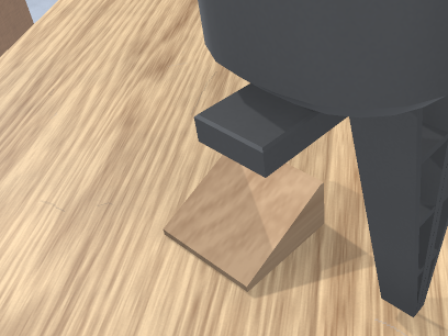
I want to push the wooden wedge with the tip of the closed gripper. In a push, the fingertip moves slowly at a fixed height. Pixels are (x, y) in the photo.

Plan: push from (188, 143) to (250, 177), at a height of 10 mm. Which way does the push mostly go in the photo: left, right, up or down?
right

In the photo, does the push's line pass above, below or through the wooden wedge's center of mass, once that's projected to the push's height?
Above it

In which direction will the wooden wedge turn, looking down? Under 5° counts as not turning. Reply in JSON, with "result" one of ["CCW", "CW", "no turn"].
{"result": "CW"}
